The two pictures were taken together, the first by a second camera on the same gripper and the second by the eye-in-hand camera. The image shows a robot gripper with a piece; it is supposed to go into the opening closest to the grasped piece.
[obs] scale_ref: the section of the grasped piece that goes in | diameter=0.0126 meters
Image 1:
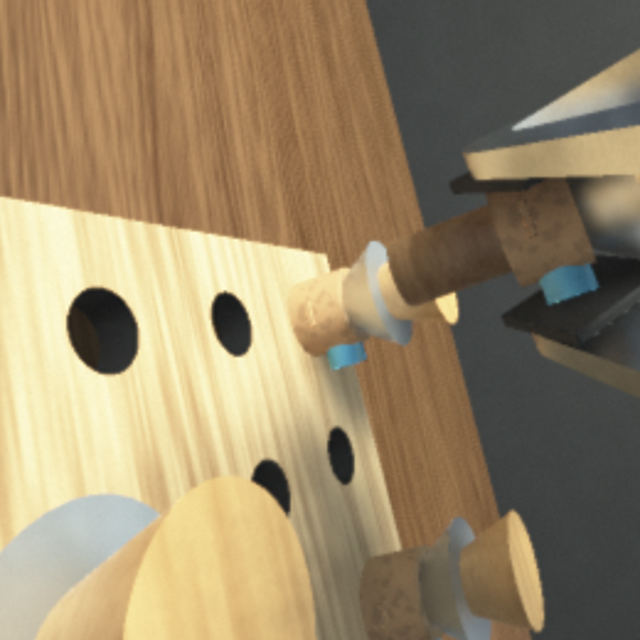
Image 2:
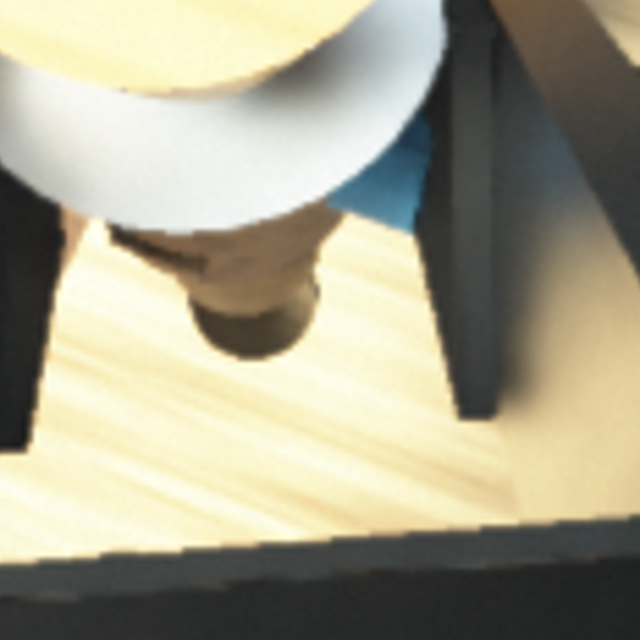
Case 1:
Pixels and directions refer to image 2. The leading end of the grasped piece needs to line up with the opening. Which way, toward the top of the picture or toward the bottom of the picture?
up
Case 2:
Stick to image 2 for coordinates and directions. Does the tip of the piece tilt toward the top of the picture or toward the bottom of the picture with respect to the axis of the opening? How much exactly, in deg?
0.8° down
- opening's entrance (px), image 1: (232, 323)
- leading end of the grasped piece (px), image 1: (401, 274)
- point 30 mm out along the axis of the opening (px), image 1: (368, 277)
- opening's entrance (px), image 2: (253, 293)
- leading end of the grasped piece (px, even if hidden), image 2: (243, 235)
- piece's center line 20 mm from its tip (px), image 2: (224, 140)
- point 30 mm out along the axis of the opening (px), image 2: (243, 199)
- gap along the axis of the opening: 37.9 mm
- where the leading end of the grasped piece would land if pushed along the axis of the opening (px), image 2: (255, 347)
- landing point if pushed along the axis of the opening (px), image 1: (220, 335)
